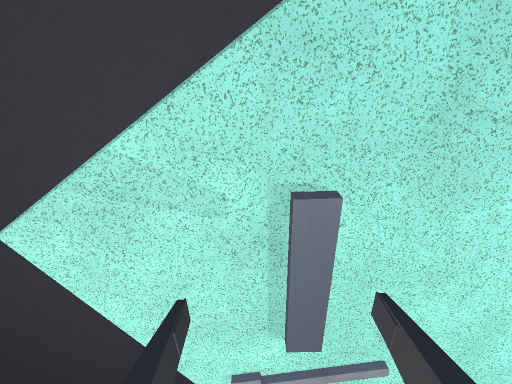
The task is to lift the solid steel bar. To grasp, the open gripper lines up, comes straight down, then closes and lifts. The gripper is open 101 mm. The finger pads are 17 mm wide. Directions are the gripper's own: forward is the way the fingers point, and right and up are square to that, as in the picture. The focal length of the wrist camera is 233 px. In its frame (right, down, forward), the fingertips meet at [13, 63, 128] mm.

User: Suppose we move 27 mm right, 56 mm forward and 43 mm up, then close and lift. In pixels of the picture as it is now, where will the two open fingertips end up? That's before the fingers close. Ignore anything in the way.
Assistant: [239, 194] and [385, 188]

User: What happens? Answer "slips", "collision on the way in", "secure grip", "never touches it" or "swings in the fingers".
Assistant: swings in the fingers

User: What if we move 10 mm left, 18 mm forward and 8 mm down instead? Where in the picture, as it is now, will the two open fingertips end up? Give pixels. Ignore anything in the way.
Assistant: [181, 294] and [341, 289]

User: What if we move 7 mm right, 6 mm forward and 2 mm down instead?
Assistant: [204, 301] and [380, 296]

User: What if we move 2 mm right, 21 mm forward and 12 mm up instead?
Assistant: [198, 266] and [364, 260]

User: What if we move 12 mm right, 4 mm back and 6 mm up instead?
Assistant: [207, 306] and [402, 299]

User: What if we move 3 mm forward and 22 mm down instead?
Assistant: [195, 331] and [364, 325]

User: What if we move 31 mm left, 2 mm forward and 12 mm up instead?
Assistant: [129, 291] and [316, 285]

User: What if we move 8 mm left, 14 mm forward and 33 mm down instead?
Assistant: [189, 326] and [341, 321]
